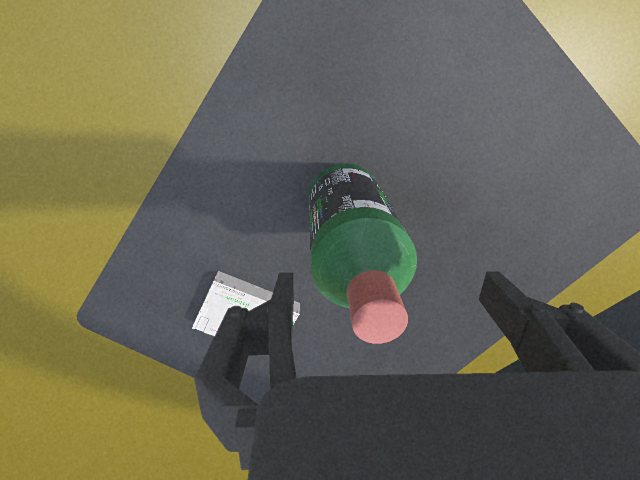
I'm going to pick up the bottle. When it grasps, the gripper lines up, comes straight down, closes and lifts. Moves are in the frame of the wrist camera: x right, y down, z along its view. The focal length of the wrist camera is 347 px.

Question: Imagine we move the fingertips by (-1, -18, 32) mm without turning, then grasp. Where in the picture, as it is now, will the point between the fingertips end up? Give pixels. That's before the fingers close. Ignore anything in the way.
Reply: (376, 247)

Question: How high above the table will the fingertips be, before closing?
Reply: 141 mm

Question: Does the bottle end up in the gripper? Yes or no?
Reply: No
